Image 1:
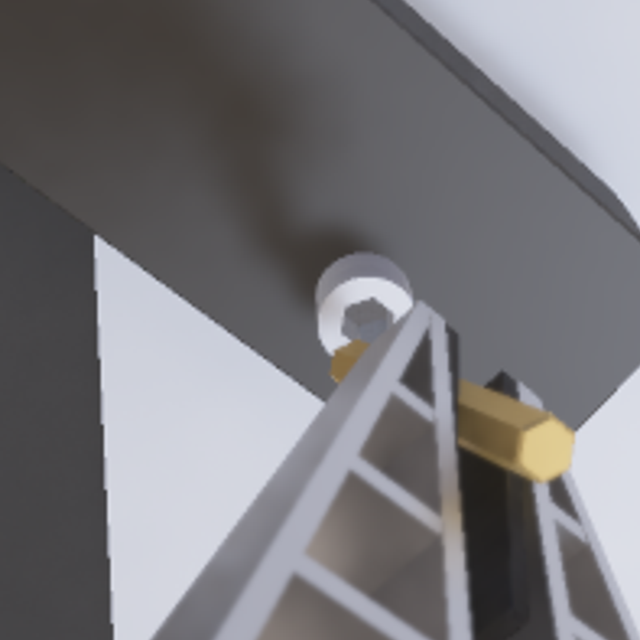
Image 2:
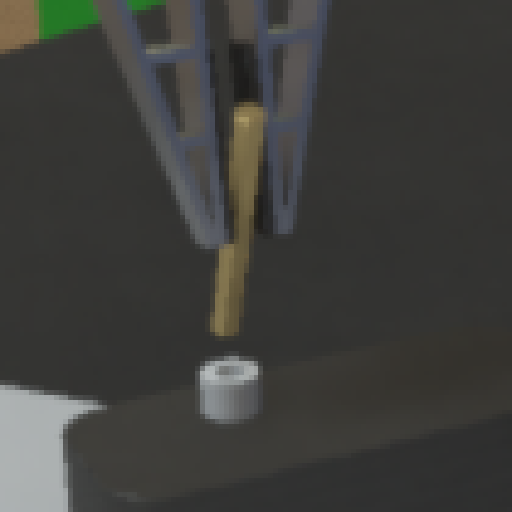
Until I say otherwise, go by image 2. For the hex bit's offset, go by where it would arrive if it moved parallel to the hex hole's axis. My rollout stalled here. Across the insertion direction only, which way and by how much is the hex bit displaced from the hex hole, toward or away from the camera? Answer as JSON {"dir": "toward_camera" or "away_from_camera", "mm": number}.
{"dir": "away_from_camera", "mm": 2.5}

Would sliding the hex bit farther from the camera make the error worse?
Yes

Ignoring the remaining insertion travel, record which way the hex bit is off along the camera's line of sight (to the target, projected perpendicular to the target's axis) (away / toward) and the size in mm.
Away, 2.5 mm

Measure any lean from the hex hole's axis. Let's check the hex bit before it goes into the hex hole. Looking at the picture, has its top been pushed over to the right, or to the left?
Right

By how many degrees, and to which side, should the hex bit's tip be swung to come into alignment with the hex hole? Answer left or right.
7 degrees, right

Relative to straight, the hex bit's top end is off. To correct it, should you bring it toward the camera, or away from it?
away

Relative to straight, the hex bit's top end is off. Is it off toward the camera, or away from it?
toward
